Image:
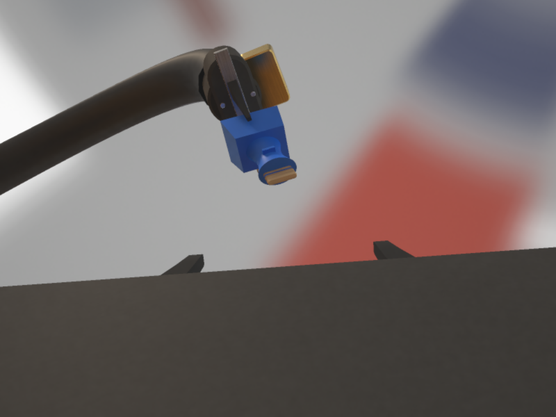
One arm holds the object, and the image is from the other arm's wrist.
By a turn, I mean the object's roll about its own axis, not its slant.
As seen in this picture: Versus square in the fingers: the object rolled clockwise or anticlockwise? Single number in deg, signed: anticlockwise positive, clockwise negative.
-6

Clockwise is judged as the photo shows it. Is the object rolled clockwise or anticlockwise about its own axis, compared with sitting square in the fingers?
clockwise

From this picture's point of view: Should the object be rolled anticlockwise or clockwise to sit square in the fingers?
anticlockwise
